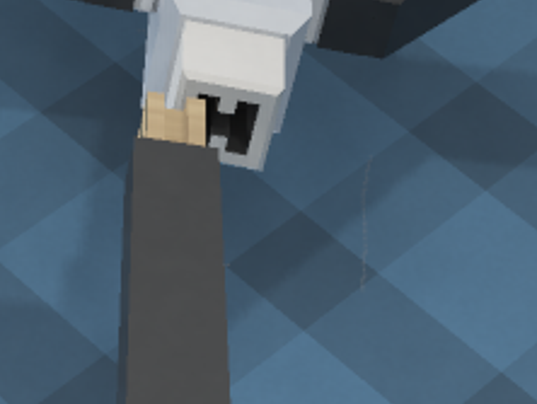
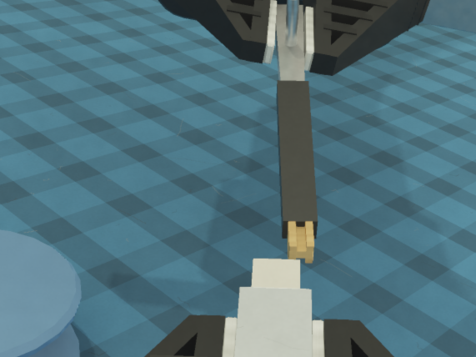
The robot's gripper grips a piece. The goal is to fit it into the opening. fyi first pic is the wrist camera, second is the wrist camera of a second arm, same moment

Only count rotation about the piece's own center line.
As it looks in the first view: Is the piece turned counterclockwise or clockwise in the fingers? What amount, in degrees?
9° clockwise
